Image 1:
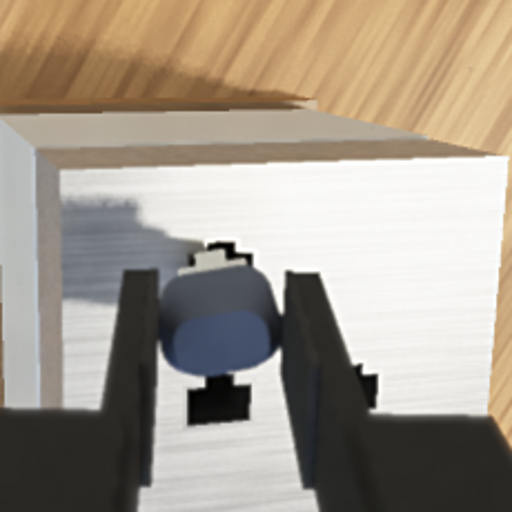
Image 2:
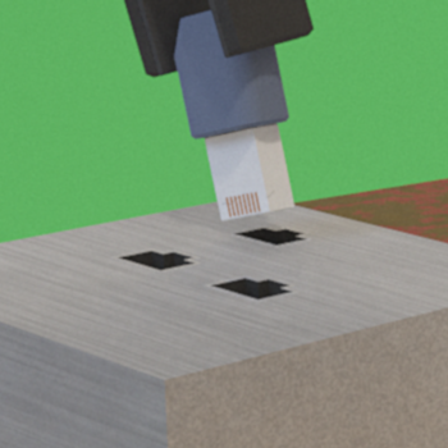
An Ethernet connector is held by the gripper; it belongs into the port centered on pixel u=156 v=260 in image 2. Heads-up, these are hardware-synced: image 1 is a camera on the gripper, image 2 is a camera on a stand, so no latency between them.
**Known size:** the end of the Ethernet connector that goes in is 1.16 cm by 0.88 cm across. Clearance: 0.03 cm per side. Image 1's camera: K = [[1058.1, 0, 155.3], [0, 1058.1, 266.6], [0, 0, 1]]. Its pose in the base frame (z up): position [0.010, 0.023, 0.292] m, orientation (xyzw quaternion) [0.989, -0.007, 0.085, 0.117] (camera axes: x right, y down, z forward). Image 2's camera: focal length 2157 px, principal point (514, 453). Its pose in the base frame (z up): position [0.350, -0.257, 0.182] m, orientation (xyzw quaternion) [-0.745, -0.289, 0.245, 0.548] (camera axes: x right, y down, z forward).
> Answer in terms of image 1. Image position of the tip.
(214, 281)
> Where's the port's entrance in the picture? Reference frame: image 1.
(219, 404)
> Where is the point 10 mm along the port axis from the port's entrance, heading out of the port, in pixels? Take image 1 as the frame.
(236, 424)
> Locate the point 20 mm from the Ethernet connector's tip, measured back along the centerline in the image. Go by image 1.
(218, 313)
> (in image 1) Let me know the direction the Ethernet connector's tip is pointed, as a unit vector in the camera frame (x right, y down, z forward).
[0.03, -0.23, 0.97]
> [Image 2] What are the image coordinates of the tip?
(258, 214)
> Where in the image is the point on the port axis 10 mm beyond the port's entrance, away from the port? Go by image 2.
(153, 202)
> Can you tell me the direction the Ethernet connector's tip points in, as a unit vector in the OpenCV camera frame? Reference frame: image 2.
[0.19, 0.97, 0.14]
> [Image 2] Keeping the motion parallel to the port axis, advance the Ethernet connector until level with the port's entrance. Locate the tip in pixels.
(258, 234)
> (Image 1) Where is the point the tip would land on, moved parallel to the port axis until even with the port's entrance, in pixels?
(208, 276)
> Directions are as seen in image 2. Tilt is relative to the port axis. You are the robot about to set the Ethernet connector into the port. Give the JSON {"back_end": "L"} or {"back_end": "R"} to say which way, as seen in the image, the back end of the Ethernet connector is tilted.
{"back_end": "L"}
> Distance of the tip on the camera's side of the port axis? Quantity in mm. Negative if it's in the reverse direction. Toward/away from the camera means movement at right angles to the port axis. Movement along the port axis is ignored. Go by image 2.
-16.7
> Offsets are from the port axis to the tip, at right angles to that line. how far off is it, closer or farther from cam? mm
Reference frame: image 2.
farther, 16.7 mm
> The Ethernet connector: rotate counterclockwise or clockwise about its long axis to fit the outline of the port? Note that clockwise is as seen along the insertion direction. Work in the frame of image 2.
Clockwise
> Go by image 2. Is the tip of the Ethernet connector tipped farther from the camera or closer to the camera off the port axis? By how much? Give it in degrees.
12.7° closer
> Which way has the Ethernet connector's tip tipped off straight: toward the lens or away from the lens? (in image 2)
Toward the lens, by 12.7°.
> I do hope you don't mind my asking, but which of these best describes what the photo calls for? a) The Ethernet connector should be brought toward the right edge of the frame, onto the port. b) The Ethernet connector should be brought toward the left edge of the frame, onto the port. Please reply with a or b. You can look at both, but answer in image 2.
b
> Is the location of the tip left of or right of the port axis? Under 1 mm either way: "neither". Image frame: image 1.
Left
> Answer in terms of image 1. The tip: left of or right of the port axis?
Left
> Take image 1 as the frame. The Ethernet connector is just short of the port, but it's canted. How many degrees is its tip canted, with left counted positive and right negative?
-15.8°
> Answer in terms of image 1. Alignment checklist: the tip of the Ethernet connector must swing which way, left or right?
left
